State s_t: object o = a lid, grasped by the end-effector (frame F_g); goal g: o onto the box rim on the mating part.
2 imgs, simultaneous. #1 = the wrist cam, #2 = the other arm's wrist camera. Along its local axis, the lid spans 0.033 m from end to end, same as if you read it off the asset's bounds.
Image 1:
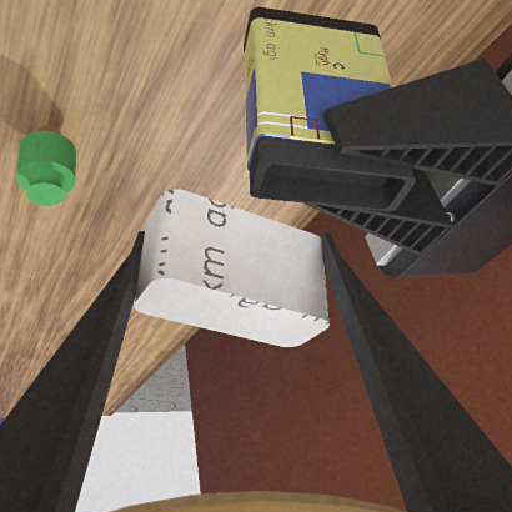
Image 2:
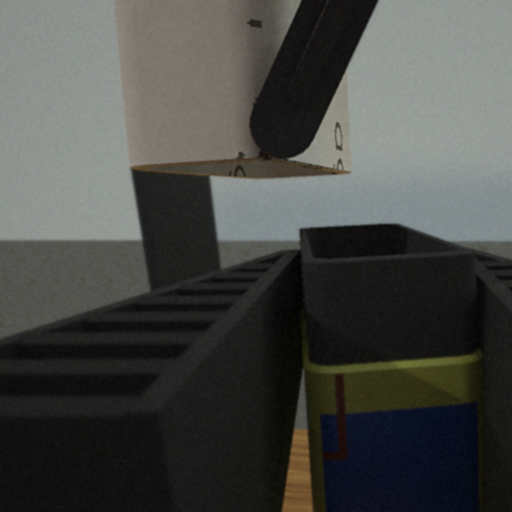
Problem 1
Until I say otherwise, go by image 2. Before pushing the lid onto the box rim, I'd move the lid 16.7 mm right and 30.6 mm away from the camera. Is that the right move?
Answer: No. That move goes the wrong way. Turn the lid 17° counterclockwise, as seen from its back end. Shift the lid 16.7 mm right and 30.6 mm towards the camera. Then push it straight on.

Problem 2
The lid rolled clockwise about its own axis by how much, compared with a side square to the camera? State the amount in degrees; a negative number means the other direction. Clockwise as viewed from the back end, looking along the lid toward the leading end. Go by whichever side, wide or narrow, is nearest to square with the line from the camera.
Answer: 20

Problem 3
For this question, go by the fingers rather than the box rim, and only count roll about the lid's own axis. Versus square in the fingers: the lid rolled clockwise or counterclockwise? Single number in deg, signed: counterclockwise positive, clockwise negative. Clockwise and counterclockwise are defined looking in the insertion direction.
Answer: -26
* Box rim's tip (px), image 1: (331, 187)
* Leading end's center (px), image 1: (236, 232)
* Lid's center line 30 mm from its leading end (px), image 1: (233, 308)
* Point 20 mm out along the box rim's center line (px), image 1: (338, 235)
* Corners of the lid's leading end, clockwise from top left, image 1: (168, 183), (328, 238), (290, 270), (142, 225)
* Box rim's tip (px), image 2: (364, 237)
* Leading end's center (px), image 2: (263, 171)
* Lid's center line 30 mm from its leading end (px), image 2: (252, 13)
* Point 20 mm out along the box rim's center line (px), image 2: (358, 101)
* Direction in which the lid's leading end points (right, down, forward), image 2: [0.05, 0.99, 0.13]
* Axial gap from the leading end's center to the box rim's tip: 11.2 mm
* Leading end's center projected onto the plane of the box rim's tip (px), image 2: (267, 228)
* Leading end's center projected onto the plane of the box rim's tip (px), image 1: (235, 207)
